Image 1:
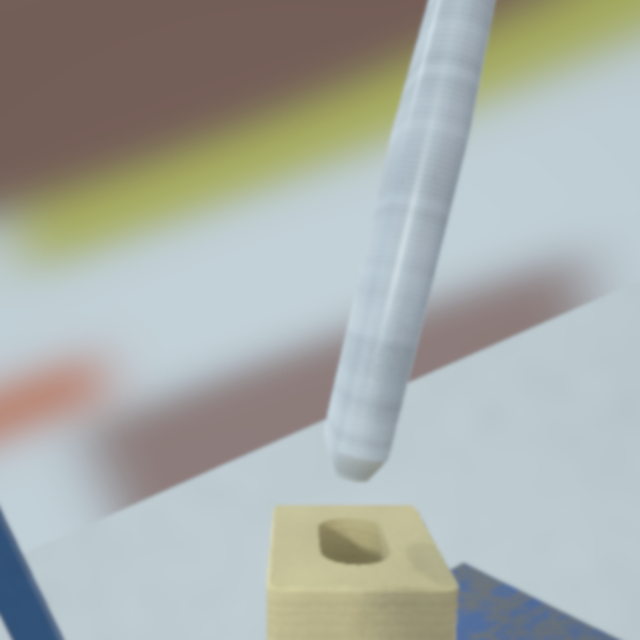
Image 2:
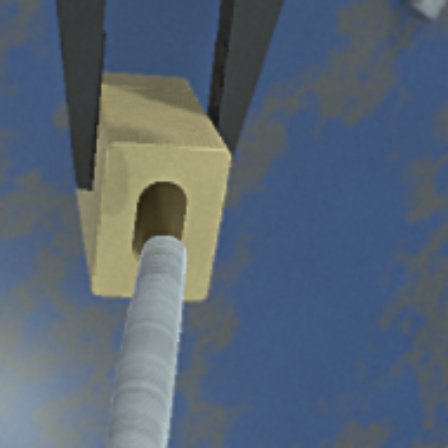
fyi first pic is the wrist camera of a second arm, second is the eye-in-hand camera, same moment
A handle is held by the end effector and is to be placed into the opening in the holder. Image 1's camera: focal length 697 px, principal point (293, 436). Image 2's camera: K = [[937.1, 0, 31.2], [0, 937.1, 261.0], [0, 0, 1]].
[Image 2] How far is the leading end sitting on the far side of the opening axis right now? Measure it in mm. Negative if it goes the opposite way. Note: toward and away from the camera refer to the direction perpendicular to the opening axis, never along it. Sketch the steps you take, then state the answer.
Image 2: leading end at (163, 268), opening at (159, 225)
Image 1: leading end at (348, 471), opening at (352, 539)
Let g be the gap along the axis, d the offset away from image 2's camera, and s the offset to the right in image 2
s ≈ -1.6 mm
In image 2 it looks 7.6 mm out along the axis: 0.43 g + 0.9 d + 0.01 s = 7.6
In image 1 it looks 9.4 mm out along the axis: 0.93 g + 0.31 d - 0.17 s = 9.4
Solving: g = 8.3 mm, d = 4.5 mm
=> 4.5
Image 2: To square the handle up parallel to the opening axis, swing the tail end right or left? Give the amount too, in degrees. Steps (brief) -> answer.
Leading end at (163, 268)
30 mm back along its center line: (150, 353)
If it were straight, that would be at (191, 357)
The difference has a component of 38.3 px left
At about 6.67 px/mm, that's 38.3 / 6.67 = 5.7 mm
Its tail end leans asin(5.7 / 30) = 11° that way, so its leading end points right
=> 11° right
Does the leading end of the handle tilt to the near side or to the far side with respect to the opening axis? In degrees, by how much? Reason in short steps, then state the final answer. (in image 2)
Leading end at (163, 268)
30 mm back along its center line: (150, 353)
If it were straight, that would be at (191, 357)
The difference has a component of 13.5 px to the near side
At about 5.62 px/mm, that's 13.5 / 5.62 = 2.4 mm
Its tail end leans asin(2.4 / 30) = 5° that way, so its leading end points to the far side
=> 5° to the far side
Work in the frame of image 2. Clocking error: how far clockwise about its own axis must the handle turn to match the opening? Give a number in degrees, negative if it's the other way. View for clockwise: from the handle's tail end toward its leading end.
3
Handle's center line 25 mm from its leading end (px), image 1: (390, 293)
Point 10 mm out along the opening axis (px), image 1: (353, 468)
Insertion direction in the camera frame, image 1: [0.00, 0.98, 0.22]
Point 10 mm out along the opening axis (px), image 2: (166, 248)
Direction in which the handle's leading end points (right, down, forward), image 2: [0.19, -0.42, 0.89]
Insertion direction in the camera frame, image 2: [-0.01, -0.44, 0.90]
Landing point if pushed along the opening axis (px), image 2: (157, 248)
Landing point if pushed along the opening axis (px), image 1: (347, 527)
